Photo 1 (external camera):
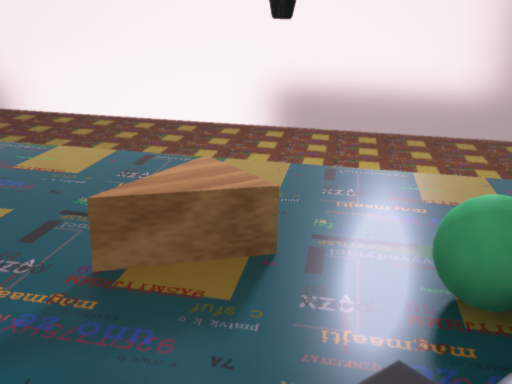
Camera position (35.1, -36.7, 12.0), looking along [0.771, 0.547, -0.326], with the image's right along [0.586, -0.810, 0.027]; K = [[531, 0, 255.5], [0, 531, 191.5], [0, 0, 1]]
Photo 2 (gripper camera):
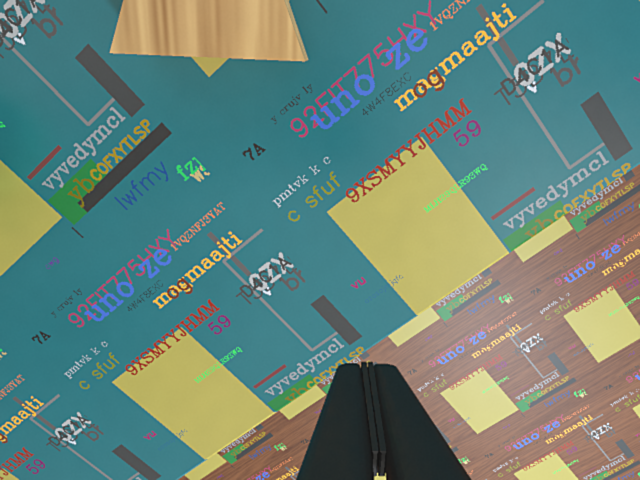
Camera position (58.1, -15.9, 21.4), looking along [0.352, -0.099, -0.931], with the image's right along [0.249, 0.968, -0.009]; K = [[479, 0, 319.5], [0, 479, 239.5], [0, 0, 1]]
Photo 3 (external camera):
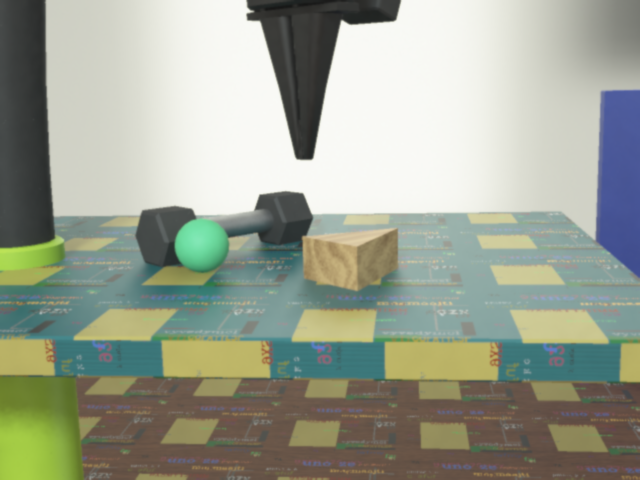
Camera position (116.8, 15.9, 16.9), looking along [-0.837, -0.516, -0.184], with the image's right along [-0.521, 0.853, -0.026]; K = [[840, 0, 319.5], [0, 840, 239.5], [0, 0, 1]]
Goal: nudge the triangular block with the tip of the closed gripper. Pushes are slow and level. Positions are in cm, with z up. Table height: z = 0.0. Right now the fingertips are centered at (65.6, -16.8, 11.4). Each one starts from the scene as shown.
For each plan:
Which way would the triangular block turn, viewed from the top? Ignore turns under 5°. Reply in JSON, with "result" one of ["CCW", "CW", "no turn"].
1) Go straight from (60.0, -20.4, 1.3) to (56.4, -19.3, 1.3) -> {"result": "no turn"}
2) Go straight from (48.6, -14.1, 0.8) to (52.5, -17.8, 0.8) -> {"result": "CCW"}
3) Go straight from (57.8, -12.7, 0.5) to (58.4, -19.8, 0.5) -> {"result": "CW"}
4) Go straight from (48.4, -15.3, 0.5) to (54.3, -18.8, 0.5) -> {"result": "CCW"}
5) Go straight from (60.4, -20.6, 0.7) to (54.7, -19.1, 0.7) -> {"result": "no turn"}
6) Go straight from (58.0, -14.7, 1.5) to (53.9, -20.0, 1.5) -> {"result": "CW"}
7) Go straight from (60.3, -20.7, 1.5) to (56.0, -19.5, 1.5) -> {"result": "no turn"}
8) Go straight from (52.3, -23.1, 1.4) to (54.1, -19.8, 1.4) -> {"result": "no turn"}
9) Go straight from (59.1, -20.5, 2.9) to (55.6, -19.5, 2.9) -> {"result": "no turn"}
